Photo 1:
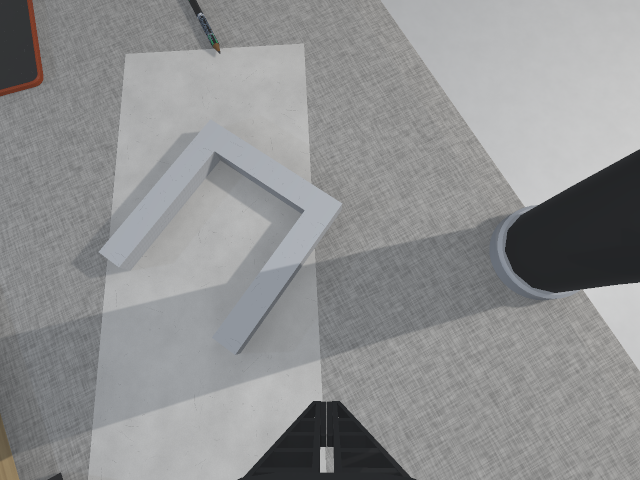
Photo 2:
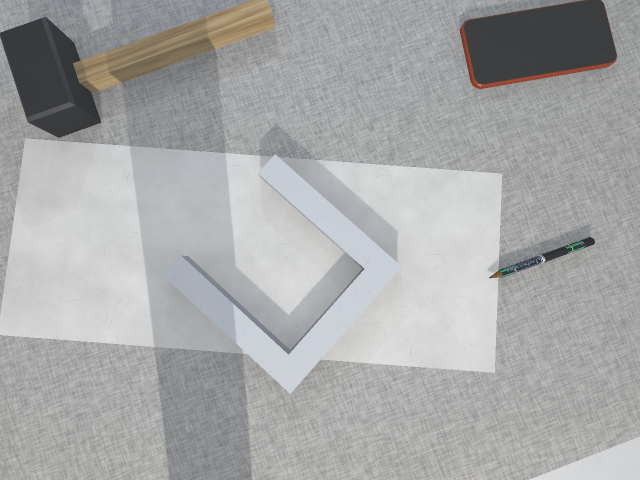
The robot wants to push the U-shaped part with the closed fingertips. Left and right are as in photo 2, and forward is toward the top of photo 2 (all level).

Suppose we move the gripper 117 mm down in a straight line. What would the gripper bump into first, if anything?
Nothing
